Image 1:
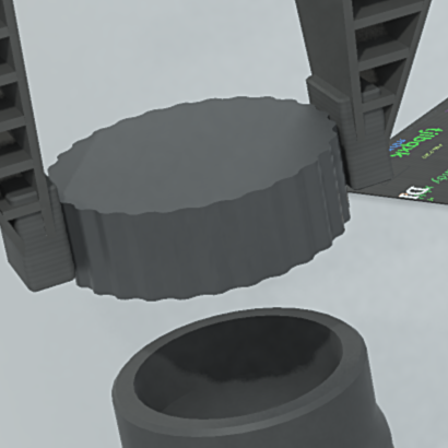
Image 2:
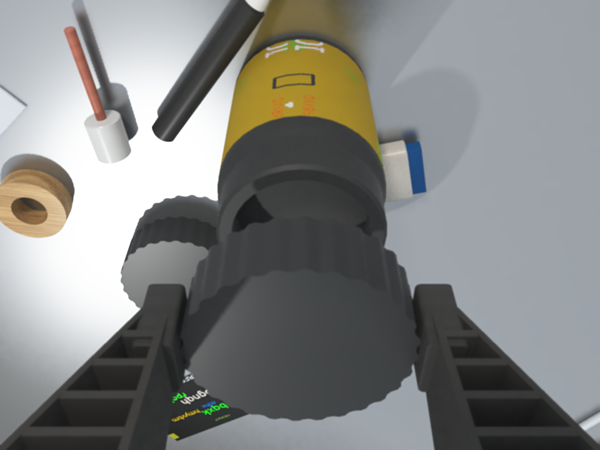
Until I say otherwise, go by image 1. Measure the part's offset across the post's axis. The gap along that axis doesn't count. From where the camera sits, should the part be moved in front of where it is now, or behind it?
in front
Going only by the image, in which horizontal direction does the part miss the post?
Leftward
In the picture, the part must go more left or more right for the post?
More right
